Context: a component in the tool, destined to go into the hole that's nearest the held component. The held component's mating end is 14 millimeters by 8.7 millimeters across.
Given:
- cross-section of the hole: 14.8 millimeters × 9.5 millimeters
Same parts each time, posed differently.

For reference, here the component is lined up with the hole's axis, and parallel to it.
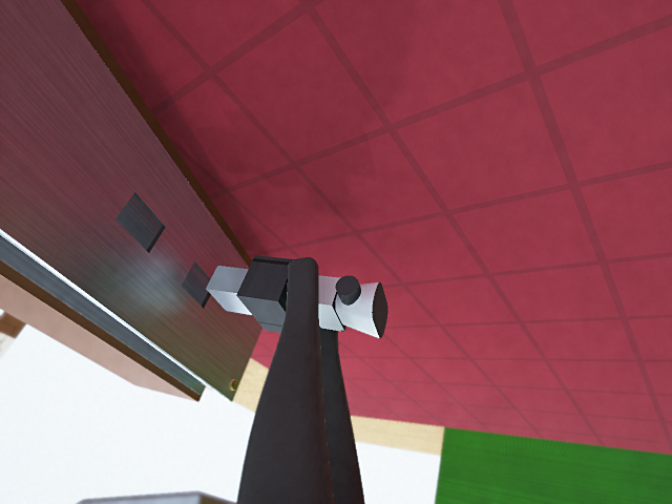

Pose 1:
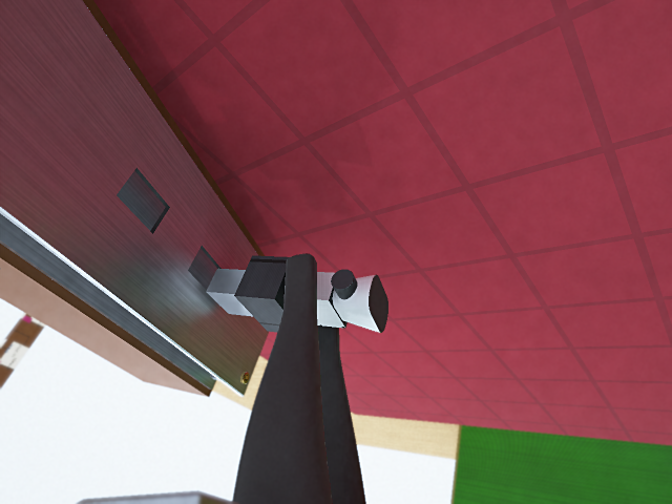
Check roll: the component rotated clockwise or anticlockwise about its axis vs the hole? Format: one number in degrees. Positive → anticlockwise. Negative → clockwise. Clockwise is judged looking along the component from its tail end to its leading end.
0
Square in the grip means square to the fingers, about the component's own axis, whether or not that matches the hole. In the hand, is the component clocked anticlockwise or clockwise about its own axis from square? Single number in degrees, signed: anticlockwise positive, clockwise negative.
0
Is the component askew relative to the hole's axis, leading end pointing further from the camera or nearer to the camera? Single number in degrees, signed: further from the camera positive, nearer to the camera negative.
+2
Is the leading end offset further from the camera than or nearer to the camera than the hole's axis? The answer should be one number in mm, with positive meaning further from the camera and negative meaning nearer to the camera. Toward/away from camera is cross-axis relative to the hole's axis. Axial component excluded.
+6.1
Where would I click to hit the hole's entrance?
(207, 271)
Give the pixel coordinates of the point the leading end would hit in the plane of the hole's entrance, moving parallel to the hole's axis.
(216, 290)

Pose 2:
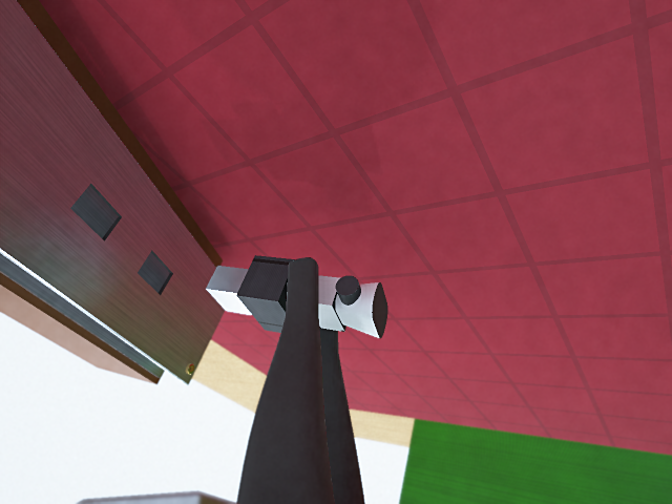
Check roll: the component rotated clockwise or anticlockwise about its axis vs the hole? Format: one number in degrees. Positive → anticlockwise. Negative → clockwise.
0
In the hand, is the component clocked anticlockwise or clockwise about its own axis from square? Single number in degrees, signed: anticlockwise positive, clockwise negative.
0
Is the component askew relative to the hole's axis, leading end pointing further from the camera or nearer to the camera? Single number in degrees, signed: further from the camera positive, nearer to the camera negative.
+2
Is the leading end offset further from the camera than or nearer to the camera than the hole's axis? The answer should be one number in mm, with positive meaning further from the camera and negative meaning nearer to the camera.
-1.5
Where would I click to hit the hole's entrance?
(156, 273)
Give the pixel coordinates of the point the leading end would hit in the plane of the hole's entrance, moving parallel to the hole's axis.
(152, 276)

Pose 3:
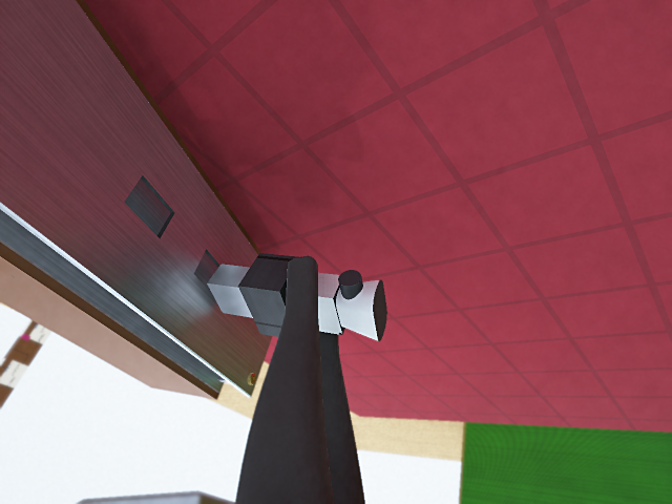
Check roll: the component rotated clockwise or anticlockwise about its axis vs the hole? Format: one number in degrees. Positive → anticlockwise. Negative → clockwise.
-12
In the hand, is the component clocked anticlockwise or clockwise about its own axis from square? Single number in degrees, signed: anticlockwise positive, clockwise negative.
-12
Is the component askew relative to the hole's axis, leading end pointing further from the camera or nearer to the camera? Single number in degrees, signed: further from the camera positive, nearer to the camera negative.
-1
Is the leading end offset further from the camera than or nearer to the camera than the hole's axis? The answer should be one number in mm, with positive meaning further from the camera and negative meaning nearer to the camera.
+2.0
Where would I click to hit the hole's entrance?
(212, 274)
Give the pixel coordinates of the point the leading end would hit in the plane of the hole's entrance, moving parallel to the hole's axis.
(214, 288)

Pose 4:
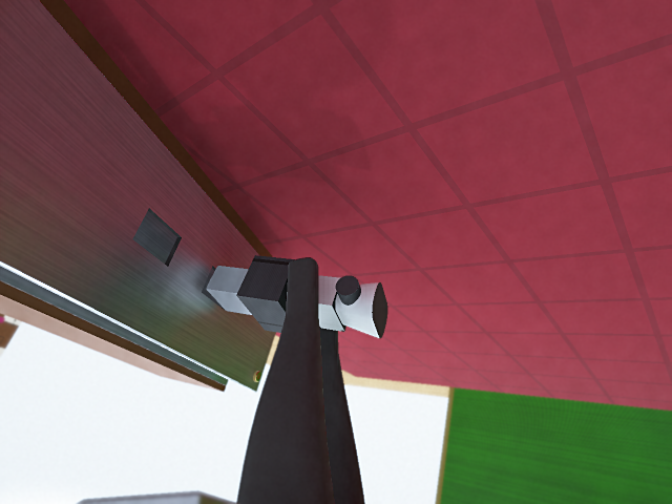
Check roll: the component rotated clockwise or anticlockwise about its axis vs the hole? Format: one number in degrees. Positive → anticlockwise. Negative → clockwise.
-7
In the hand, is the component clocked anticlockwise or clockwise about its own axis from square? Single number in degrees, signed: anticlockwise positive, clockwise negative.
0
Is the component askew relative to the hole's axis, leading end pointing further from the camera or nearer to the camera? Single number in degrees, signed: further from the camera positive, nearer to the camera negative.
0
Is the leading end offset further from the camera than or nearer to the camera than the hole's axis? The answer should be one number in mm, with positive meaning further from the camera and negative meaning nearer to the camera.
-1.8
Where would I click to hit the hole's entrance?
(218, 288)
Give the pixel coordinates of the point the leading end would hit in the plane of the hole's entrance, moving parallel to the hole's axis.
(215, 287)

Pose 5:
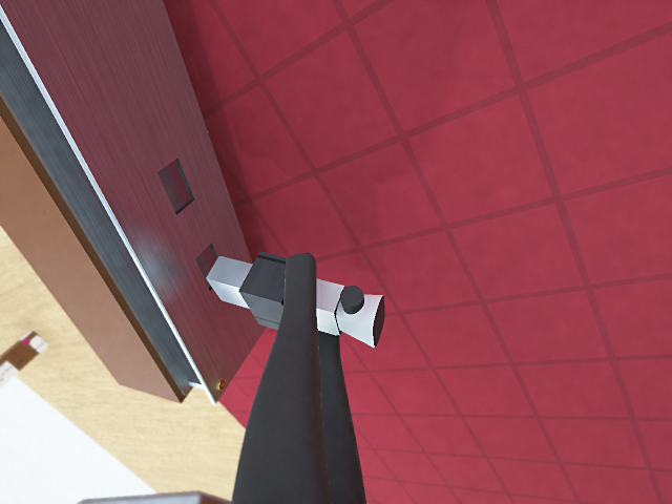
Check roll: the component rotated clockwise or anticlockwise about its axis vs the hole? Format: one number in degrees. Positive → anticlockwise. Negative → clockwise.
+16
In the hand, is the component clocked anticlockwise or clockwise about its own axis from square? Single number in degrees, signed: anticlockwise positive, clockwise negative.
0
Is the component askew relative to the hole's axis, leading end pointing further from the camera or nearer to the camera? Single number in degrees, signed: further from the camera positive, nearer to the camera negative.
-6
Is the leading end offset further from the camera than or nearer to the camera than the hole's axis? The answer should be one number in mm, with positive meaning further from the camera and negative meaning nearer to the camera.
-9.3
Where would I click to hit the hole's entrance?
(210, 266)
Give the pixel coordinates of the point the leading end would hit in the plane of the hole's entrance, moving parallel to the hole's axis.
(191, 273)

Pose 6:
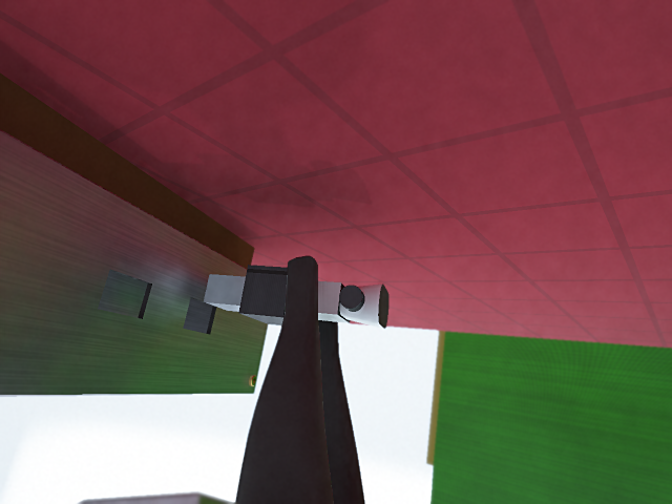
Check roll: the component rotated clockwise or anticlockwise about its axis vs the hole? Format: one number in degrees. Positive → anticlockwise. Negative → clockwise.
0
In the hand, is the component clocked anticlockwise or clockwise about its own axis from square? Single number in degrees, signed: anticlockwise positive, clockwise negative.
+18
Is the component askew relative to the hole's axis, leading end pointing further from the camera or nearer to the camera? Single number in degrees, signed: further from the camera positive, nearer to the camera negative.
-3
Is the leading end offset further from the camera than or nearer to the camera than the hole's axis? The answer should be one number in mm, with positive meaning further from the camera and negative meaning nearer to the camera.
+0.6
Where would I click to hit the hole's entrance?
(200, 316)
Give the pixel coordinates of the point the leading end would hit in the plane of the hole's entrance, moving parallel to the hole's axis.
(206, 291)

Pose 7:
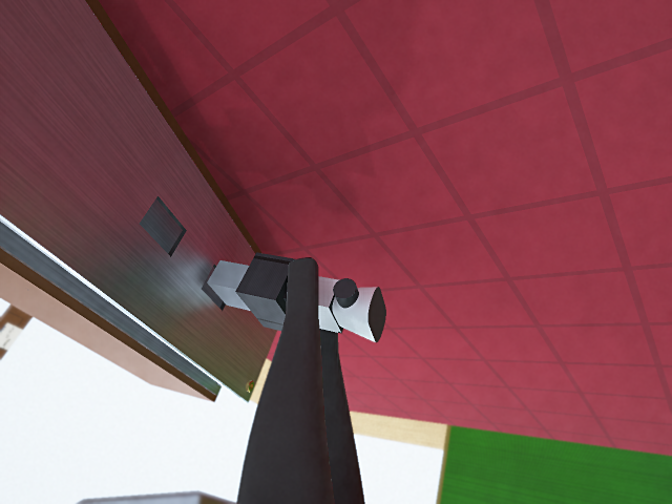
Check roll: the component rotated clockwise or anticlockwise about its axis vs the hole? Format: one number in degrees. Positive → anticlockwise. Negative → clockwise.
-1
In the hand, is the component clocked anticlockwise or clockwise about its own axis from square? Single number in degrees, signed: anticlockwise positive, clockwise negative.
0
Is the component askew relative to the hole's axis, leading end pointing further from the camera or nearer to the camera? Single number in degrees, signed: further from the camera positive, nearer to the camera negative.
+1
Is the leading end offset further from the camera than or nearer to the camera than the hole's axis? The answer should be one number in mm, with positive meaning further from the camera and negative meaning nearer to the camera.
-1.0
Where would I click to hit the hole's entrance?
(218, 288)
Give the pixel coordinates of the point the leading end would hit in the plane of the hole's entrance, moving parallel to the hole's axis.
(217, 282)
